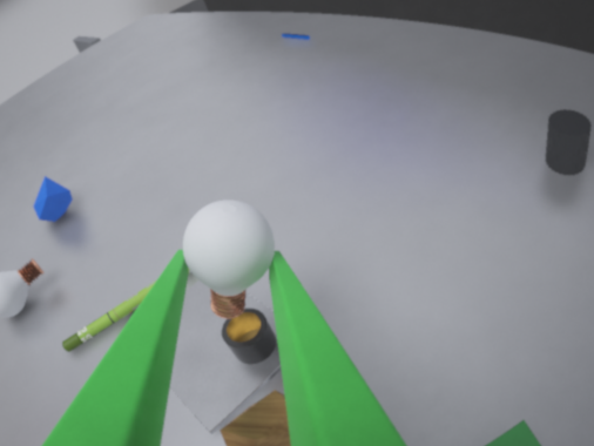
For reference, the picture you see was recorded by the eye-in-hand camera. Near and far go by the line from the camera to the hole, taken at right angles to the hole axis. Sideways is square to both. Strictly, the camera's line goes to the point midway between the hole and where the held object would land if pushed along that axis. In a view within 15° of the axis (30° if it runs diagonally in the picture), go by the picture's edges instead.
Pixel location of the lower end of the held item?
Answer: (228, 306)
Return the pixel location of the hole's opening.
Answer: (243, 326)
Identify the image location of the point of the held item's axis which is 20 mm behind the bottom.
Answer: (228, 270)
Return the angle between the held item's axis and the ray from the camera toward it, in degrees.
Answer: 41
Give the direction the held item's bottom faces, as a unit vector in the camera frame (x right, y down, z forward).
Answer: [0.00, 0.83, 0.56]
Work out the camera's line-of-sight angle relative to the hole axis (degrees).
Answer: 39
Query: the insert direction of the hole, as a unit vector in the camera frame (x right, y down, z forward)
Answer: [0.37, 0.74, 0.56]
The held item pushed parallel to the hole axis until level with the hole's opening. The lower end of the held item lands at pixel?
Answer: (239, 325)
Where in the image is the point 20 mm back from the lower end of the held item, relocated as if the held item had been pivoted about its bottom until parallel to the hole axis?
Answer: (208, 275)
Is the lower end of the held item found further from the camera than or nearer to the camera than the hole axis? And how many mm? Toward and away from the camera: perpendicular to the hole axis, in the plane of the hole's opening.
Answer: 1.8 mm further
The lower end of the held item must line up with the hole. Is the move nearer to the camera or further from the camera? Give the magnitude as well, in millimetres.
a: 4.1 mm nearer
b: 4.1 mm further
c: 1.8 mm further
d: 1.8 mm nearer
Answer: d
